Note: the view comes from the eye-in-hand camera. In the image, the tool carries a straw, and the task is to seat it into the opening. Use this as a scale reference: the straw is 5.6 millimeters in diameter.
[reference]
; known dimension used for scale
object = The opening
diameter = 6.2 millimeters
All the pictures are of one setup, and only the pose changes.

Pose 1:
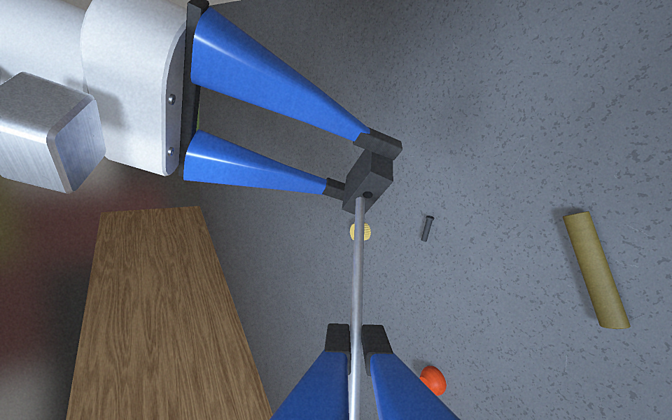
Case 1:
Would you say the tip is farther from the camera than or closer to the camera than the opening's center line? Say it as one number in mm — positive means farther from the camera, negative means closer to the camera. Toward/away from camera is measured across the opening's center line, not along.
-0.3

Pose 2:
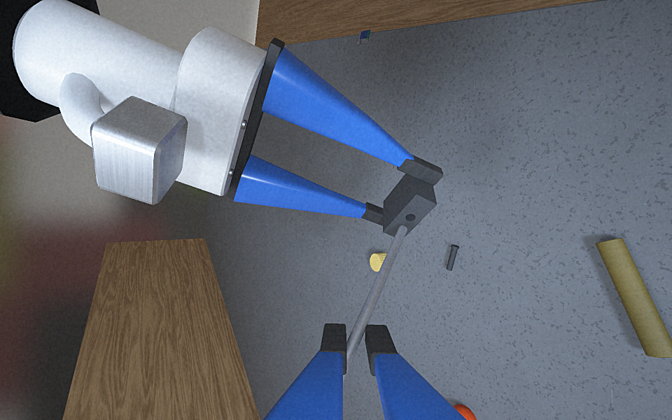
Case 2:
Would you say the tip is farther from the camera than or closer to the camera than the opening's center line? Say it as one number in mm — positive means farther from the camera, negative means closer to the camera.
4.6
